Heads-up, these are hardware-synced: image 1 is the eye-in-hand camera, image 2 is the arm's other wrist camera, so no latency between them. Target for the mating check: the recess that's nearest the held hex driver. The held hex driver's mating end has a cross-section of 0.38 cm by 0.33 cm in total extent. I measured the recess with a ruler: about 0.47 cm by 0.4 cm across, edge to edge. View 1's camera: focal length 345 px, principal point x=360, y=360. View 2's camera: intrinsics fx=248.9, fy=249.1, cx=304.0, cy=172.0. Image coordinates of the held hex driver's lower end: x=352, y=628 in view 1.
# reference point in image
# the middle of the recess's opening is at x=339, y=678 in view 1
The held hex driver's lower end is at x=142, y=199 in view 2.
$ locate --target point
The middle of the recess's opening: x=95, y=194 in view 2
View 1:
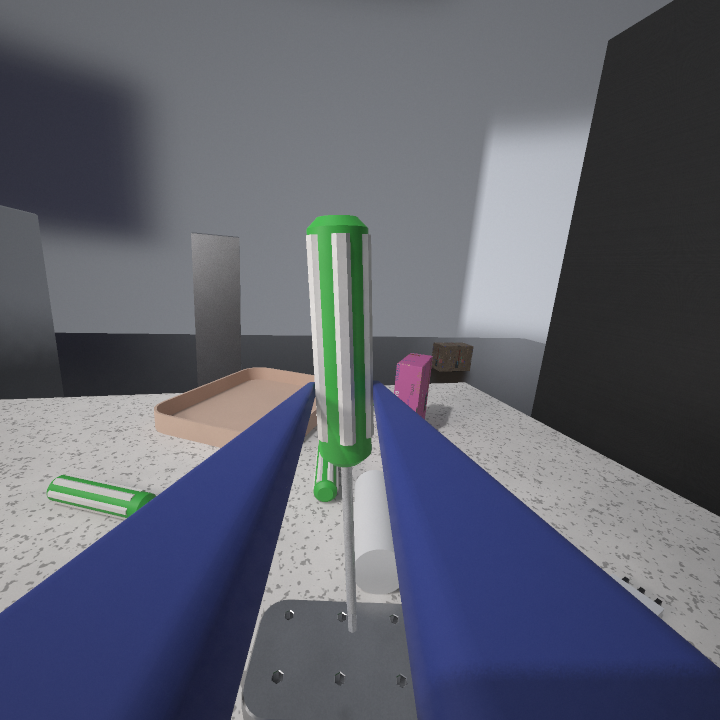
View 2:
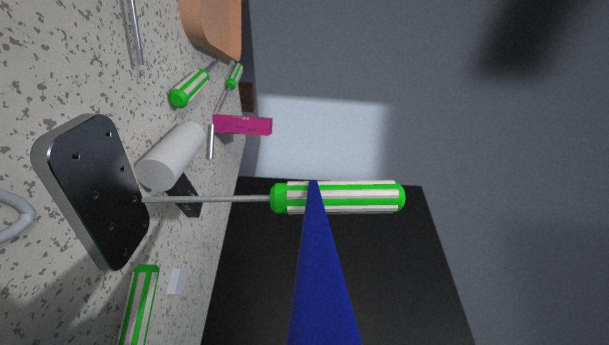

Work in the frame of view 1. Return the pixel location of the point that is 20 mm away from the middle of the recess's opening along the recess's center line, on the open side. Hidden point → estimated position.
x=342, y=641

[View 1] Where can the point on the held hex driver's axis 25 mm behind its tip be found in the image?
x=350, y=579

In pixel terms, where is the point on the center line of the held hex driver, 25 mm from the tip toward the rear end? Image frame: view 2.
x=184, y=199

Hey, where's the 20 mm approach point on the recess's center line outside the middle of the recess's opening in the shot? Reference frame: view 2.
x=131, y=196

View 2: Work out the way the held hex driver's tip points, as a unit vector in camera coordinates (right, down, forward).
[-1.00, 0.01, 0.01]

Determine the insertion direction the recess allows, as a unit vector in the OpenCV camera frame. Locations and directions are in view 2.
[-1.00, -0.06, -0.06]

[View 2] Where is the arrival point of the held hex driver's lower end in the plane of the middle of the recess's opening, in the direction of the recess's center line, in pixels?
x=99, y=197

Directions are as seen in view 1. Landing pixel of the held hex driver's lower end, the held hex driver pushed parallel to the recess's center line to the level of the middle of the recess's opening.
x=348, y=674

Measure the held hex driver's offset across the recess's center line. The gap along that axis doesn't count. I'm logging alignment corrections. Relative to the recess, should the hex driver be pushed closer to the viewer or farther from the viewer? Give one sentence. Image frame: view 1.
It should be pushed closer to the viewer.

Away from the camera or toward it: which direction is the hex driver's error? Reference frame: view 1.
Away from the camera.

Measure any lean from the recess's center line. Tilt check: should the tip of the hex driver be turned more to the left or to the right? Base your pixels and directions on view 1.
left

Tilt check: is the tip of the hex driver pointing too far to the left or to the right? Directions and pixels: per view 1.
right

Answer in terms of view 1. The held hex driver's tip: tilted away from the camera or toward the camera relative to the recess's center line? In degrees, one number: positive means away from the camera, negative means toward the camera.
1

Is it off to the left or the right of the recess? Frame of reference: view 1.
right

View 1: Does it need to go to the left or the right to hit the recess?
left

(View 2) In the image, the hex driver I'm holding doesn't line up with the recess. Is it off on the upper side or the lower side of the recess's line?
lower

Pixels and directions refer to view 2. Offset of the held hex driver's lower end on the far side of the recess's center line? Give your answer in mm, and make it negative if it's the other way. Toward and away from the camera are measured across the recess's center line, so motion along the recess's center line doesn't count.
4
